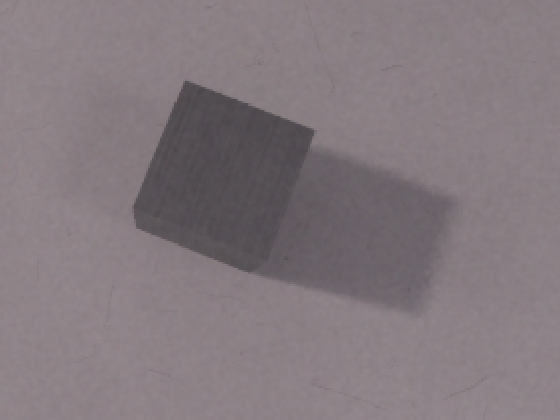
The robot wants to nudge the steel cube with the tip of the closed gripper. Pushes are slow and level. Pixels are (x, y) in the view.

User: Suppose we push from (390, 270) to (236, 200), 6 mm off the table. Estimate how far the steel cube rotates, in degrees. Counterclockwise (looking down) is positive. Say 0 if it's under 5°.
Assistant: 0

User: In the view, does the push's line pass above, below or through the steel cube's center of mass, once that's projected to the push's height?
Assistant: Through it

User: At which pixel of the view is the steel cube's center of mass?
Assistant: (219, 182)

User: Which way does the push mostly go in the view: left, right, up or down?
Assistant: left
